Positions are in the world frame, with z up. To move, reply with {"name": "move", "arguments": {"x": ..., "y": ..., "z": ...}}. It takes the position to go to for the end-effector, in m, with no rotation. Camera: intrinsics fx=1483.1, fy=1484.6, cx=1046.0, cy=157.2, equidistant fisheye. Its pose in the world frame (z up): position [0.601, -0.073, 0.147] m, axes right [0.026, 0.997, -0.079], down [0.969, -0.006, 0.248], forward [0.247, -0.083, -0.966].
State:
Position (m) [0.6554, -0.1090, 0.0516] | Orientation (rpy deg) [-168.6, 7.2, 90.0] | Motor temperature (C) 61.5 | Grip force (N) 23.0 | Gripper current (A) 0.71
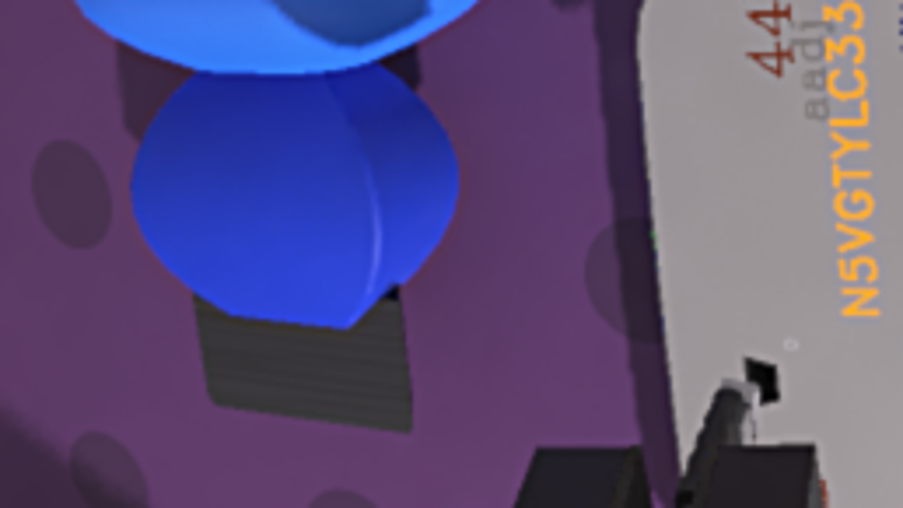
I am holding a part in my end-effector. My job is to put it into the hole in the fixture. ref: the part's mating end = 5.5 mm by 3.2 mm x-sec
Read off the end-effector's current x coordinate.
0.6554
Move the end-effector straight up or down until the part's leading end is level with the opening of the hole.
{"name": "move", "arguments": {"x": 0.6554, "y": -0.1090, "z": 0.0358}}
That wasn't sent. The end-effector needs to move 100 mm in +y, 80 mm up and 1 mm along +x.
{"name": "move", "arguments": {"x": 0.6564, "y": -0.0090, "z": 0.1316}}
